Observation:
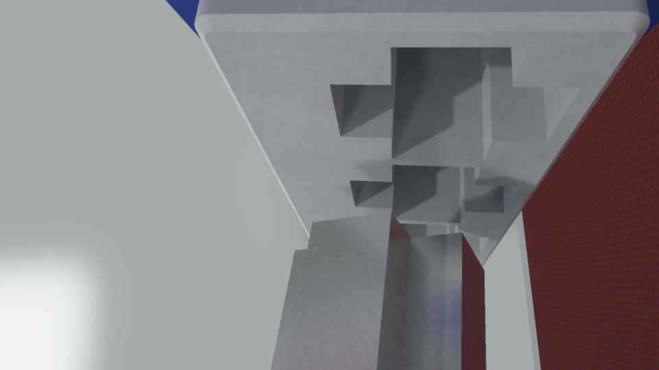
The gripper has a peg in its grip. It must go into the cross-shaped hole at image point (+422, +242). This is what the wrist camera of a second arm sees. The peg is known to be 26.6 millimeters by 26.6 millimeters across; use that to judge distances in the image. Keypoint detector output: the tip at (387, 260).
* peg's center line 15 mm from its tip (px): (378, 357)
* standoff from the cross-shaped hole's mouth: 15 mm
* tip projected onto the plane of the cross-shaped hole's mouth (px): (391, 173)
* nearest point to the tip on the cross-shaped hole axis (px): (420, 305)
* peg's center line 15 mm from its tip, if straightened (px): (382, 362)

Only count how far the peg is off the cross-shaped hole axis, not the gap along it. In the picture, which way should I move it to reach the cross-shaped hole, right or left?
right

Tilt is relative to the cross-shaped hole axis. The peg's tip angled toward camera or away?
away

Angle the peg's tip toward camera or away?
toward

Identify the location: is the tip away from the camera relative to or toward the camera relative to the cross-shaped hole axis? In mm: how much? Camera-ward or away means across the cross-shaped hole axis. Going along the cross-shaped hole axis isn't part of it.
toward, 41 mm

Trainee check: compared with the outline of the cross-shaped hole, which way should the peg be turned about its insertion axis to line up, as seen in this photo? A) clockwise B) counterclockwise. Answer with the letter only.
A

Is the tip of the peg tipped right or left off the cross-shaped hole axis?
right

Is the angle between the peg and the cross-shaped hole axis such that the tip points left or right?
right
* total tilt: 12.4 degrees
